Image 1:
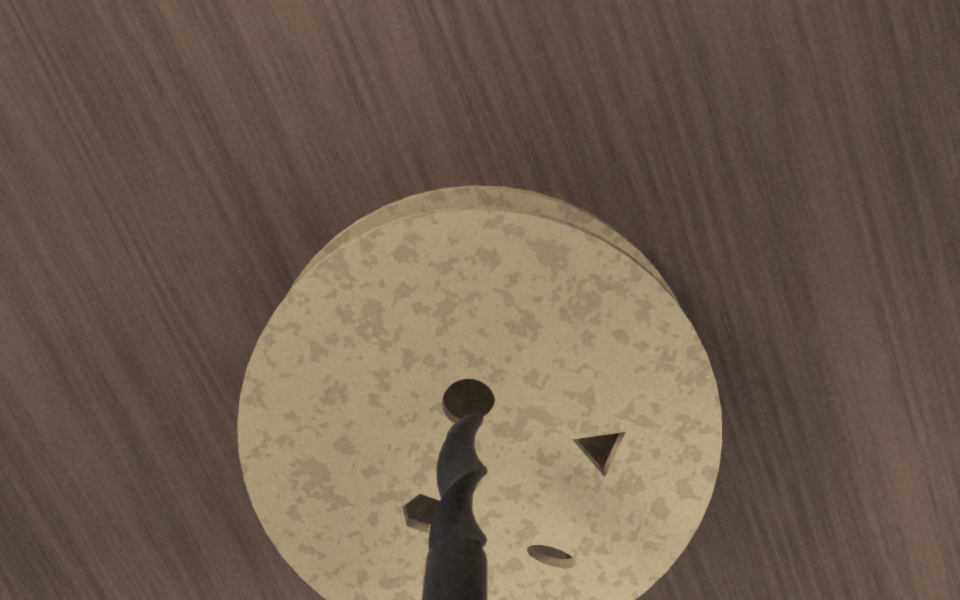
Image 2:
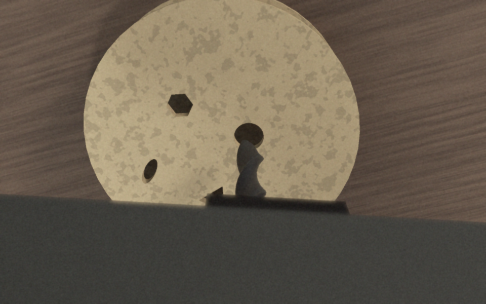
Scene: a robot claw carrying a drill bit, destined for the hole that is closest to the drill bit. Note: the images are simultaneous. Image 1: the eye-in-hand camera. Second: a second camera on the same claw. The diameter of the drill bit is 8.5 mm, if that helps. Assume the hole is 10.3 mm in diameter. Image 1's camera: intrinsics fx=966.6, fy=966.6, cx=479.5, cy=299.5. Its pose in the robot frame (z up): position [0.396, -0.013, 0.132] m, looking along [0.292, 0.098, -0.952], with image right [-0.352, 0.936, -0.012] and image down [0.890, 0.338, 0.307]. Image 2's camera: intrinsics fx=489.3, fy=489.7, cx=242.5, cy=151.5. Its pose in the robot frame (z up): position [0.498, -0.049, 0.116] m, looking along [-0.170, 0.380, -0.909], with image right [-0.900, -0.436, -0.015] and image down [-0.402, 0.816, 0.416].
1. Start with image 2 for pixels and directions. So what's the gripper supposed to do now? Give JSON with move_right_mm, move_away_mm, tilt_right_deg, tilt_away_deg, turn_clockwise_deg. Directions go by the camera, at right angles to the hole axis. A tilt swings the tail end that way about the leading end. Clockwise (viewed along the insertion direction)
{"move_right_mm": -0.5, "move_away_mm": 0.4, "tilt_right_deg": -1, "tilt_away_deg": 0, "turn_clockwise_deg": 0}
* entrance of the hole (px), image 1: [468, 403]
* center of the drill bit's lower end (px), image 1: [464, 428]
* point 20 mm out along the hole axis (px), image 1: [466, 450]
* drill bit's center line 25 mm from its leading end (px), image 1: [460, 496]
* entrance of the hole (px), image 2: [248, 136]
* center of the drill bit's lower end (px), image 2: [250, 150]
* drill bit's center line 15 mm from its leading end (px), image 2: [250, 171]
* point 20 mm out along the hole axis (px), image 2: [248, 162]
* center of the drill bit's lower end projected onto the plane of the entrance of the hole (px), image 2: [250, 135]
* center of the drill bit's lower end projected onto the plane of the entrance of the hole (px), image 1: [466, 401]
